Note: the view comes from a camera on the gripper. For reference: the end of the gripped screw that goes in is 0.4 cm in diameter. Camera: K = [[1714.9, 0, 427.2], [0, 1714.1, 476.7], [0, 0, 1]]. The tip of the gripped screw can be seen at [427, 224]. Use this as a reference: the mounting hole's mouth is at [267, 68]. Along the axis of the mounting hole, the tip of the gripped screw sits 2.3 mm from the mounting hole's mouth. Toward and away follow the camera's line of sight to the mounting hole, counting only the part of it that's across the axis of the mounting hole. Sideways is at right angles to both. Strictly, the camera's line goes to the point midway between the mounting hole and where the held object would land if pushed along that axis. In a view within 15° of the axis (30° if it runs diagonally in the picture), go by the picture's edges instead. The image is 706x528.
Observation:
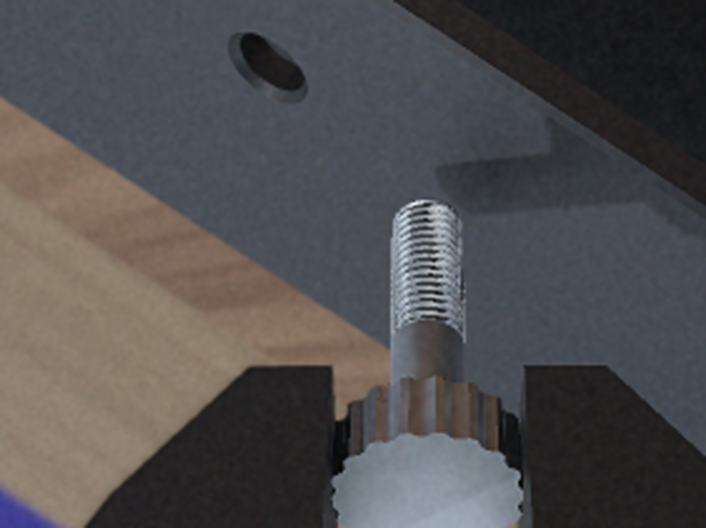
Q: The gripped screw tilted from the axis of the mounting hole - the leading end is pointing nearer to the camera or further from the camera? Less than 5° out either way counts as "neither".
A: Further

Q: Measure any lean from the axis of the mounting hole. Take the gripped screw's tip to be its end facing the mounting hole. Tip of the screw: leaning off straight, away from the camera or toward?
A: Away

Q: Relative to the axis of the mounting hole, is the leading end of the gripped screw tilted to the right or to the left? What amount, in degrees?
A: Left, 20°

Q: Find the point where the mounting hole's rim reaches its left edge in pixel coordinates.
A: [236, 44]

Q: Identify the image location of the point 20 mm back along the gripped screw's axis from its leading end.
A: [427, 493]

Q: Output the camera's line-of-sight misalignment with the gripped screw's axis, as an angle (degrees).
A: 41°

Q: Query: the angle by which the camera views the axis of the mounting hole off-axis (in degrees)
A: 59°

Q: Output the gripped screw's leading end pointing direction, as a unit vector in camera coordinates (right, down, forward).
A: [0.00, -0.76, 0.66]

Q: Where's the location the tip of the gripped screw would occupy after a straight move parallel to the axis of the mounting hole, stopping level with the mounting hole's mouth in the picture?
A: [447, 195]

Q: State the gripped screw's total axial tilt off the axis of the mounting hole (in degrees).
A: 33°
